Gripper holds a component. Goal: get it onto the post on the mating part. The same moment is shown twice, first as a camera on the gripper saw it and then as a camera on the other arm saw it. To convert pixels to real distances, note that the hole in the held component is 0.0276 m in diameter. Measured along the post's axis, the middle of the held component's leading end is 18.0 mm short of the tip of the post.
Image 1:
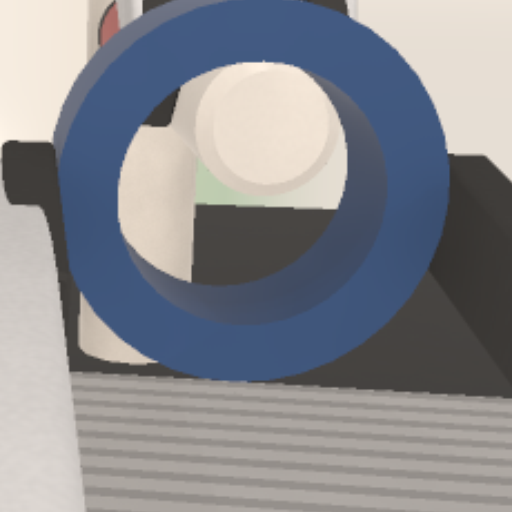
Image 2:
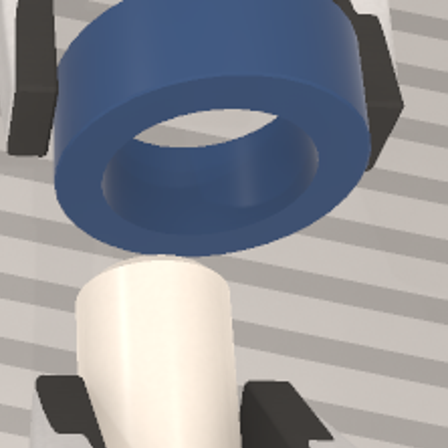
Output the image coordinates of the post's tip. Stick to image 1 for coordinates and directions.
[271, 127]
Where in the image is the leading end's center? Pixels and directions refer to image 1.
[225, 169]
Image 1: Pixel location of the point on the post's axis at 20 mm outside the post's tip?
[309, 156]
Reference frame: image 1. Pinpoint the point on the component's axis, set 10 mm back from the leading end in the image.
[242, 187]
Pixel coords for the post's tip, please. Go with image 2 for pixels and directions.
[151, 286]
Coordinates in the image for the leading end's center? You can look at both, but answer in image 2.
[207, 177]
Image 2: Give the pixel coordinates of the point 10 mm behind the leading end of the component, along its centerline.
[203, 114]
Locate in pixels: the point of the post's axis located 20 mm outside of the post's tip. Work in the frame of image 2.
[144, 151]
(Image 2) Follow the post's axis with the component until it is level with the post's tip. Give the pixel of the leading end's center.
[216, 297]
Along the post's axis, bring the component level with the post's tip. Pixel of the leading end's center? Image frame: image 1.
[200, 142]
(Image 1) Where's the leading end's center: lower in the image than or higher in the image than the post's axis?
lower
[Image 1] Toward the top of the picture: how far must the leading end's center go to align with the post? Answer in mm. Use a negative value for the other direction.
+1.9
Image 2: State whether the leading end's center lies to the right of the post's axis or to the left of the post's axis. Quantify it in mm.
7.9 mm right
